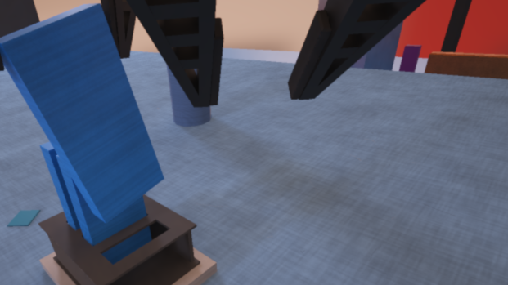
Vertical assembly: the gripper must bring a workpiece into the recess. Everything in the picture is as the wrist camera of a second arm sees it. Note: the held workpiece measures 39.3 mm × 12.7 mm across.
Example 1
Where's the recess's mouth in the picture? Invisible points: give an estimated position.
[136, 240]
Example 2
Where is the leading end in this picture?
[129, 195]
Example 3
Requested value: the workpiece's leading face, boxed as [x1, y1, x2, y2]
[93, 171, 164, 223]
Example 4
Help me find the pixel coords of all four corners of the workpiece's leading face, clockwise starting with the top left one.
[93, 213], [150, 171], [164, 178], [106, 223]
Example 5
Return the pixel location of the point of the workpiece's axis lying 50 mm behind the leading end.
[89, 111]
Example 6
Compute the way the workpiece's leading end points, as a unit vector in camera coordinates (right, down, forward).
[0.23, 0.73, 0.64]
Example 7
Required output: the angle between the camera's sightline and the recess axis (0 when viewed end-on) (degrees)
51°
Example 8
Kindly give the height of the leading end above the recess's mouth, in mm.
33 mm
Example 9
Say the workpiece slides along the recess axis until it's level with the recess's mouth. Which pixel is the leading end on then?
[140, 243]
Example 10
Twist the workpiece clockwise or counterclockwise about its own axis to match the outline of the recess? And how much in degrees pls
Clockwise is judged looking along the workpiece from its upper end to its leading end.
0°
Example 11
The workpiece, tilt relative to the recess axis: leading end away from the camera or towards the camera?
away
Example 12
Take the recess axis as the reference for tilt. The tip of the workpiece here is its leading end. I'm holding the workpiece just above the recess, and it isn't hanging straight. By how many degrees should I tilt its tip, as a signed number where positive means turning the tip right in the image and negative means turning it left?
-10°
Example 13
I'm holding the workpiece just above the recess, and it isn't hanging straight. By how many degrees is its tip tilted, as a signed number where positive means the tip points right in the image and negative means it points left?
10°
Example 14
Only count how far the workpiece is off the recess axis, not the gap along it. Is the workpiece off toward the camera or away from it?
toward
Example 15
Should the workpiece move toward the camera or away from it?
away
